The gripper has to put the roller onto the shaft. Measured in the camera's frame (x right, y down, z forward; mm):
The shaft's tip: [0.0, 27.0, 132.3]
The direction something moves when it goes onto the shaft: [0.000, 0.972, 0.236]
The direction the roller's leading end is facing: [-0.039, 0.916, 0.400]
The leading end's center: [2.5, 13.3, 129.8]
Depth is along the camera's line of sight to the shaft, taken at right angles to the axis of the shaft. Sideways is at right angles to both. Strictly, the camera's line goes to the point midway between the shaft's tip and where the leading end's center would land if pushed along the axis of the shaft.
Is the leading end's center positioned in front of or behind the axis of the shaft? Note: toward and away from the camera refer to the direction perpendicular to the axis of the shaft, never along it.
behind
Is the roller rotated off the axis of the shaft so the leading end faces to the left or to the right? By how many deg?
left, 2°
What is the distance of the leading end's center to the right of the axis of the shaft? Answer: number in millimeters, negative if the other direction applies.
+2.5
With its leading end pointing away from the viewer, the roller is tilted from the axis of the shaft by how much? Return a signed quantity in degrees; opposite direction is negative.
+10
